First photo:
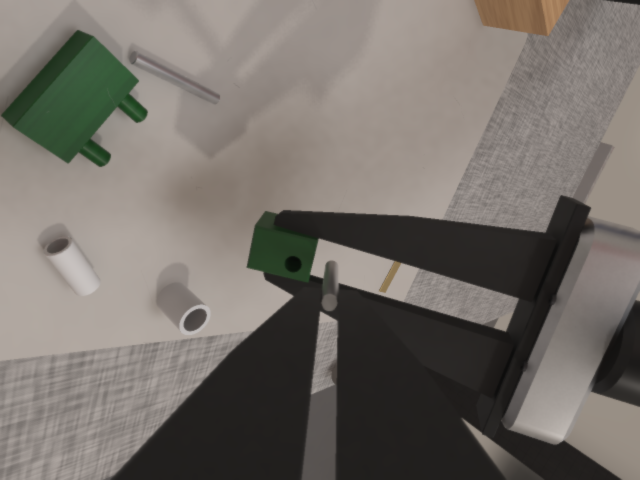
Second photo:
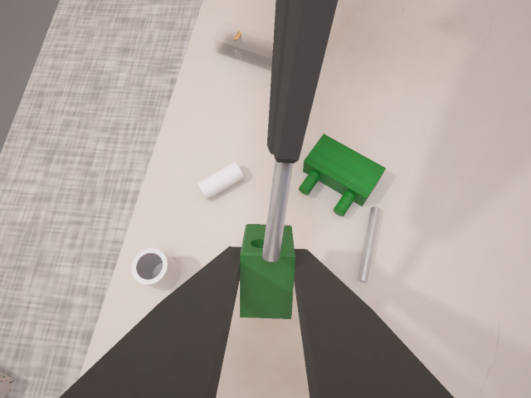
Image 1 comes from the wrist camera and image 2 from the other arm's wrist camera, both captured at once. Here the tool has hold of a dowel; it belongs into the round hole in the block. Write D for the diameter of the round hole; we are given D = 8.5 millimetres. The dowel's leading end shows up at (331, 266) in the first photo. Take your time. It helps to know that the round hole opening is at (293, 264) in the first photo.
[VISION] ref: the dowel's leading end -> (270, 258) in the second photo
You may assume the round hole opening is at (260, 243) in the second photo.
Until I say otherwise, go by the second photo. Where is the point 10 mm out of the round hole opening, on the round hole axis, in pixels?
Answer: (261, 222)
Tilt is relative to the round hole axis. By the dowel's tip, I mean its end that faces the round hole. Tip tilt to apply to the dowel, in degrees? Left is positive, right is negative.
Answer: -5°
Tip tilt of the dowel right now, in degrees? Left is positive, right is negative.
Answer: +5°
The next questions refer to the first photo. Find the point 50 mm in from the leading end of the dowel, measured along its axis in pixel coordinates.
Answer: (329, 301)
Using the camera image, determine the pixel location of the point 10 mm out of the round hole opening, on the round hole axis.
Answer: (290, 271)
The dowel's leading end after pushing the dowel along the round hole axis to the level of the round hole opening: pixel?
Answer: (331, 264)
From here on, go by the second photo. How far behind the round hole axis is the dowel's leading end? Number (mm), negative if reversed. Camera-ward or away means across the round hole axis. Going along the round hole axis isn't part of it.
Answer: -18.4
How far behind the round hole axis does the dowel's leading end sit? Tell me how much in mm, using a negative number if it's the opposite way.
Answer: -18.4
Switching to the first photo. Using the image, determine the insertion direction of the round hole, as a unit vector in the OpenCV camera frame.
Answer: [0.05, -0.29, 0.96]
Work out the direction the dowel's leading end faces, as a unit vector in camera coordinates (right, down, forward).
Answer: [0.04, -0.20, 0.98]
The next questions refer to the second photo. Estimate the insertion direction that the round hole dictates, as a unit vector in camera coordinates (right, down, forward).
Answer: [-0.03, 0.94, 0.33]
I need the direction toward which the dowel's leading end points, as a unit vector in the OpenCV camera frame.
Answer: [-0.12, 0.94, 0.32]
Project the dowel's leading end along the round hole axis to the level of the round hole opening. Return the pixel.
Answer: (270, 265)
